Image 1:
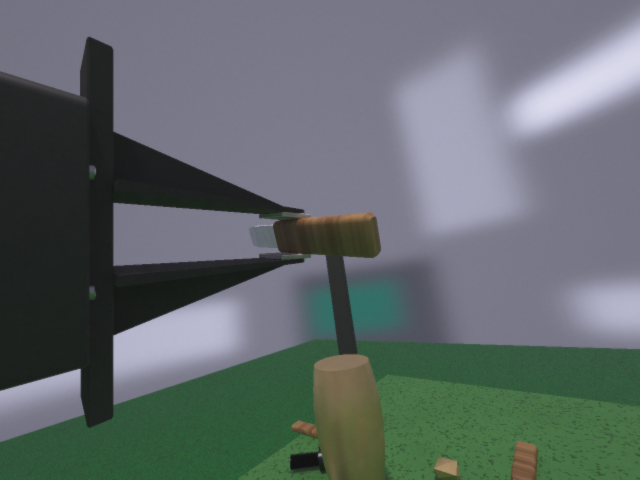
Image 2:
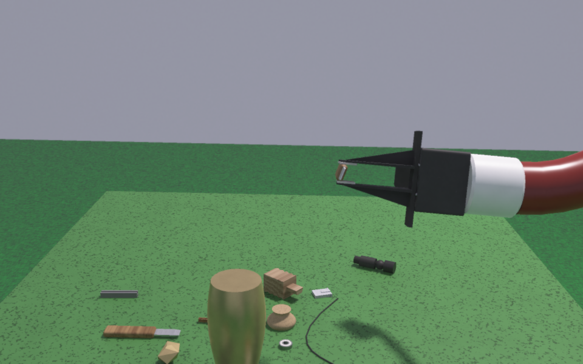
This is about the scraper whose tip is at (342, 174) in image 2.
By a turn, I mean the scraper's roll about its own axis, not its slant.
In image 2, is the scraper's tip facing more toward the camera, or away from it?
toward
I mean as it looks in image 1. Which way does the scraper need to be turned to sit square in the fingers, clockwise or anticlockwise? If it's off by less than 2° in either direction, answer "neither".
clockwise
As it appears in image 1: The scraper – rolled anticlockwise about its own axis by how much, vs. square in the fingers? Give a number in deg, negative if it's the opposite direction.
16.3
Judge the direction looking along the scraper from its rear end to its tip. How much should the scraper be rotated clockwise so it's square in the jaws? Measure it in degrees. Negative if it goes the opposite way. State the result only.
16.3
